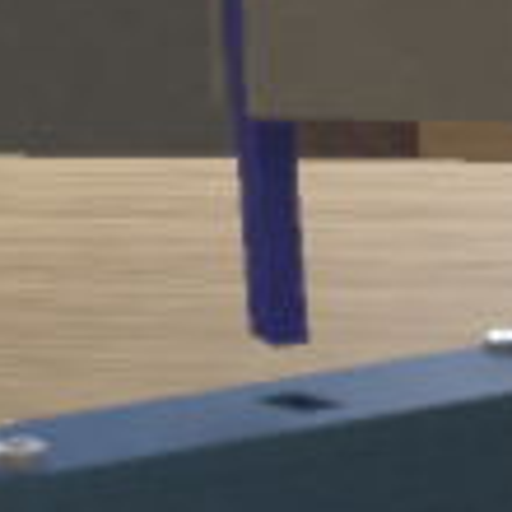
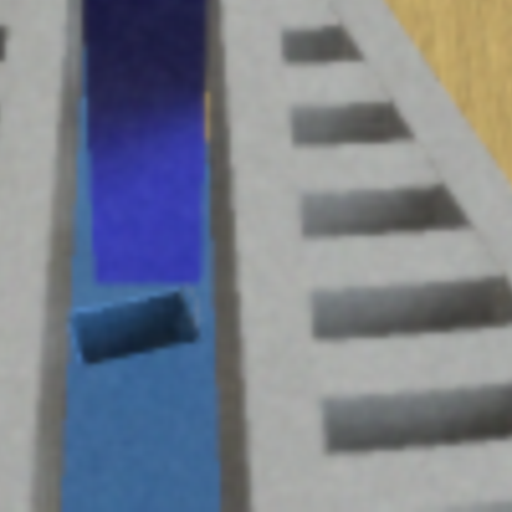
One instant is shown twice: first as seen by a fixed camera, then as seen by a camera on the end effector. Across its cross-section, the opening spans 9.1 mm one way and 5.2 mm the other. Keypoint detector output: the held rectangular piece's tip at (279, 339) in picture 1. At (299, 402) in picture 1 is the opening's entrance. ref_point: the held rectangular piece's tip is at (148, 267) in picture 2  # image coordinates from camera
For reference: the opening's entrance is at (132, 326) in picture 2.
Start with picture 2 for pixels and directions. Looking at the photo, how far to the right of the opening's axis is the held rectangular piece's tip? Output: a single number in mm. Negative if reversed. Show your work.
Bottom at (148, 267), opening at (132, 326)
Gap along the axis ≈ 6.5 mm
Pushed straight in, it lands at (147, 309)
Its miss has a component of 15.2 px right
Scale that way ≈ 12.57 px/mm
Offset = 15.2 / 12.57 = 1.2 mm
Final answer: 1.2
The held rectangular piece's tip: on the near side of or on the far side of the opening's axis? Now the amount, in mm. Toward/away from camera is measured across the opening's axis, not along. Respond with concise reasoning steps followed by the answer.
Picture 2: bottom at (148, 267), opening at (132, 326)
Picture 1: bottom at (279, 339), opening at (299, 402)
Let g be the gap along the axis, d the offset away from picture 2's camera, and s the offset to the right in picture 2
s ≈ 1.2 mm
In picture 2 it looks 4.9 mm out along the axis: 0.54 g + 0.84 d - 0.01 s = 4.9
In picture 1 it looks 6.5 mm out along the axis: 0.98 g - 0.06 d + 0.19 s = 6.5
Solving: g = 6.5 mm, d = 1.7 mm
Final answer: Far side, 1.7 mm
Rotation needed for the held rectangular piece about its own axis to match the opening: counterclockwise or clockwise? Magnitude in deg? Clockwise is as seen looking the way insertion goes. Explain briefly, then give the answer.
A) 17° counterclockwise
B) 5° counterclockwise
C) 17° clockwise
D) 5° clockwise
Across its bottom, its midline runs from (96, 266) to (200, 266)
Matched to the opening, that would run from (97, 277) to (197, 255)
So it's rolled about 17° clockwise
Final answer: A
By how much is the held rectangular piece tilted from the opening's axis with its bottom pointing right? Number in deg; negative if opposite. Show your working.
Bottom at (148, 267)
20 mm back along its center line: (145, 100)
If it were straight, that would be at (149, 109)
The difference has a component of 3.8 px left
At about 14.55 px/mm, that's 3.8 / 14.55 = 0.3 mm
Its top leans asin(0.3 / 20) = 1° that way, so its bottom points right
Final answer: 1
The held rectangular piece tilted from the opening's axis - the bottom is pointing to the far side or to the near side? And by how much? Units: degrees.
Near side, 3°
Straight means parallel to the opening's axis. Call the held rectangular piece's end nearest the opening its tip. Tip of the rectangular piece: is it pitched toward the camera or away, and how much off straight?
Toward, 3°
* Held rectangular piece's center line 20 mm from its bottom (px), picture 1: (266, 150)
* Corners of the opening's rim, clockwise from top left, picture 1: (254, 399), (295, 392), (345, 405), (303, 412)
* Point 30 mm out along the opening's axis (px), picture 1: (291, 116)
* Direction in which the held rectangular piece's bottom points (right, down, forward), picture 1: [0.06, 0.99, 0.08]
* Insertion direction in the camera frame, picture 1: [0.03, 1.00, 0.06]
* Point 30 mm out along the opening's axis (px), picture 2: (131, 94)
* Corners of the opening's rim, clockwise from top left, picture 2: (68, 313), (177, 289), (197, 337), (84, 362)
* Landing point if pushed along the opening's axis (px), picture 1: (280, 401)
